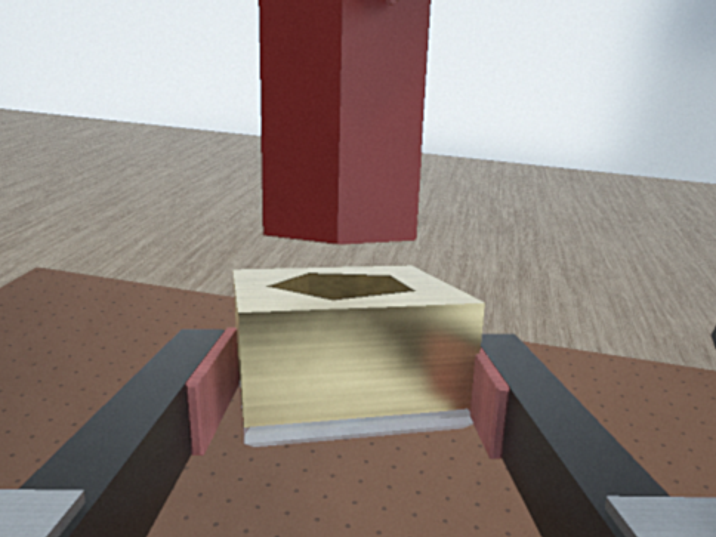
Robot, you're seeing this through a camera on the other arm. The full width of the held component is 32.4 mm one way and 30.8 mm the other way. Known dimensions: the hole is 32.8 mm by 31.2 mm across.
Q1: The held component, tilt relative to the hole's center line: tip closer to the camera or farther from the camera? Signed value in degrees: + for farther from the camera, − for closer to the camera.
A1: 0
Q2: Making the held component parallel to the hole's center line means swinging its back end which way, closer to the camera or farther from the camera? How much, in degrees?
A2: 0°
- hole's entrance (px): (342, 284)
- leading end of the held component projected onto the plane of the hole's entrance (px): (340, 283)
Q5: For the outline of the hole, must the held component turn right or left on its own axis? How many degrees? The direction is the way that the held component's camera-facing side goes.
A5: left, 5°
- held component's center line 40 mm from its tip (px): (344, 28)
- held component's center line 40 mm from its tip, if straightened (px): (341, 28)
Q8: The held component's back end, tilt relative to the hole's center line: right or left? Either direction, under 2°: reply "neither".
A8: neither
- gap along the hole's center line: 10.5 mm
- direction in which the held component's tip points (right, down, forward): [-0.03, 0.95, 0.31]
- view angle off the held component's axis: 84°
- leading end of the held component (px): (340, 235)
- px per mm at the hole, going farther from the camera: 0.9
